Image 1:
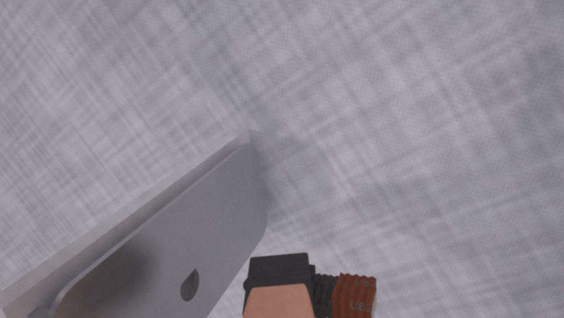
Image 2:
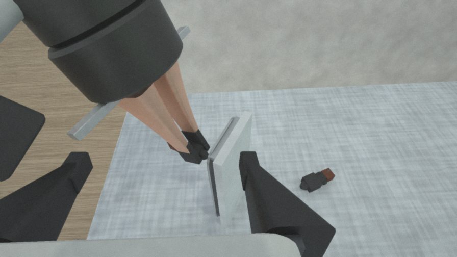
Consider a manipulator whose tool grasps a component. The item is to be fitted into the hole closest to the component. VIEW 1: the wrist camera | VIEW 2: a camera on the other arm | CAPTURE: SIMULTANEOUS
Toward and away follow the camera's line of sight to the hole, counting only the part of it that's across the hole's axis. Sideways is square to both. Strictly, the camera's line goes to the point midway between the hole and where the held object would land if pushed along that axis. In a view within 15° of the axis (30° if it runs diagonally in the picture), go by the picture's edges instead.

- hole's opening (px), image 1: (190, 284)
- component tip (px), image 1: (245, 283)
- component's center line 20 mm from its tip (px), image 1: (298, 291)
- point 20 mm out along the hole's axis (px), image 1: (237, 292)
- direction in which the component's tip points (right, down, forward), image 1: [-0.93, -0.02, 0.36]
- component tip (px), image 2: (208, 156)
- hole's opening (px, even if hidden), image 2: (226, 161)
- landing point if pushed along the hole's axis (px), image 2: (226, 164)
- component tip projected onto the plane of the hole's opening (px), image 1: (196, 275)
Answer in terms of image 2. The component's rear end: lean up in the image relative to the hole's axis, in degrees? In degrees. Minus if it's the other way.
0
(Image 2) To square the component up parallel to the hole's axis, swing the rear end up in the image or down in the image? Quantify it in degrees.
0 deg
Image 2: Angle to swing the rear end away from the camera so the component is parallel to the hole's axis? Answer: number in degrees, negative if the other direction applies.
0
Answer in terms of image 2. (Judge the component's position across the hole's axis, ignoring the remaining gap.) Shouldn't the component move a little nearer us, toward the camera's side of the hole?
Yes
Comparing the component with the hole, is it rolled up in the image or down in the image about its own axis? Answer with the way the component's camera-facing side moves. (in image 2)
down
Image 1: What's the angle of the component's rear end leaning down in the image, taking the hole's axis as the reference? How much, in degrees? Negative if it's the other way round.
0
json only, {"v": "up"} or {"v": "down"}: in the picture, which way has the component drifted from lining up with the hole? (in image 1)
{"v": "up"}
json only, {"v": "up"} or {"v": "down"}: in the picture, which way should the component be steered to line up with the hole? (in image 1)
{"v": "down"}
